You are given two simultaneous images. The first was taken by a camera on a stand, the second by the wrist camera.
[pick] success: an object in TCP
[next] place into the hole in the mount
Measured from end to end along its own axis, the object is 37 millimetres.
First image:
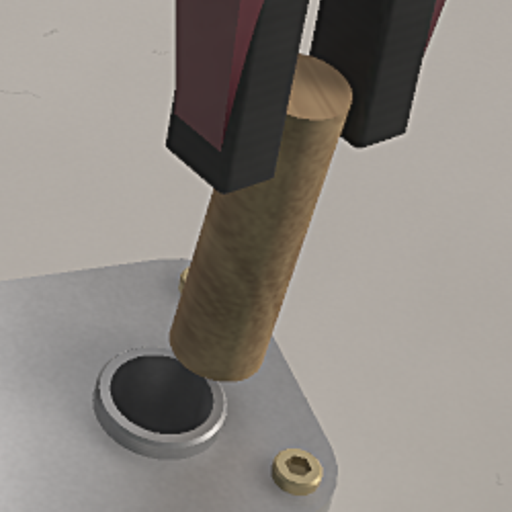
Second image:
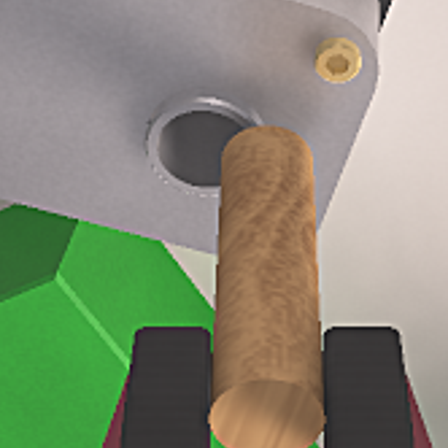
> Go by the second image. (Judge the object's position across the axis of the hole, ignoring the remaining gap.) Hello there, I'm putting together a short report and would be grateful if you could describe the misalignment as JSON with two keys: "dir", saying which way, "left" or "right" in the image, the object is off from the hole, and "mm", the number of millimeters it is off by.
{"dir": "right", "mm": 7.4}

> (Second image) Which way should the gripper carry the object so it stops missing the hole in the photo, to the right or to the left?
It should carry it to the left.

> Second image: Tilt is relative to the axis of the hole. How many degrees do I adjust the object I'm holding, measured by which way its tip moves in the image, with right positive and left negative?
4°

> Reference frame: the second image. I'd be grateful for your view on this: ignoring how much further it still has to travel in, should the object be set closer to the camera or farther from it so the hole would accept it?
farther

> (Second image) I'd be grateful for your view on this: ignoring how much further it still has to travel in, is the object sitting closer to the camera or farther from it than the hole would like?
closer

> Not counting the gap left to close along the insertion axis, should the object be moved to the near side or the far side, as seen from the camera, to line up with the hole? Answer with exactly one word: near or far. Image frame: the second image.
far
